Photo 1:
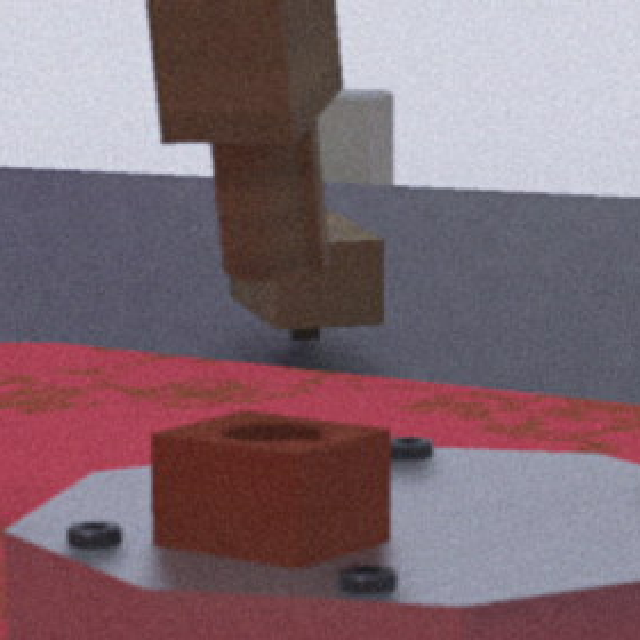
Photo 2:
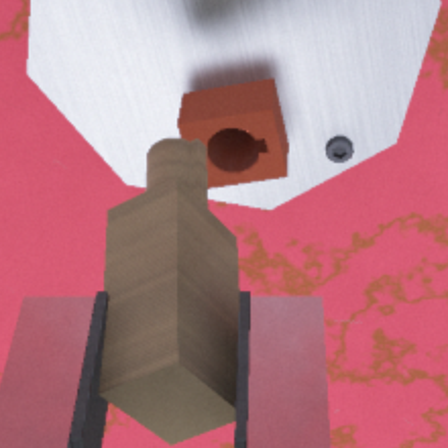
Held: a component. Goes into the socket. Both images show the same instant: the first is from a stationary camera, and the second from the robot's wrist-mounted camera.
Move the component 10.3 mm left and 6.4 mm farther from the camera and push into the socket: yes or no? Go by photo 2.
No. That move goes the wrong way. Tilt the component's back end 7° left and 10° closer to the camera, pivoting on its tip. Twist it 20° clockwise, as seen from its back end. Shift the component 10.3 mm right and 6.4 mm farther from the camera. Then push it straight in.
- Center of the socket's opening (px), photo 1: (270, 431)
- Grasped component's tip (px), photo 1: (268, 267)
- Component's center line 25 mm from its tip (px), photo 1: (244, 22)
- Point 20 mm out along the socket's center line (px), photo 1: (268, 224)
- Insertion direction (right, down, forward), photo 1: [0.03, 0.97, 0.22]
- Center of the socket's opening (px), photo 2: (233, 151)
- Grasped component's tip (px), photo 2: (173, 155)
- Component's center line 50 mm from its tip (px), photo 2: (174, 403)
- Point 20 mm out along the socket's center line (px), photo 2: (226, 215)
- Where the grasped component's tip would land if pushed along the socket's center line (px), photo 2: (181, 112)
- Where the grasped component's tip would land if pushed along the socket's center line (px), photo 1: (269, 408)
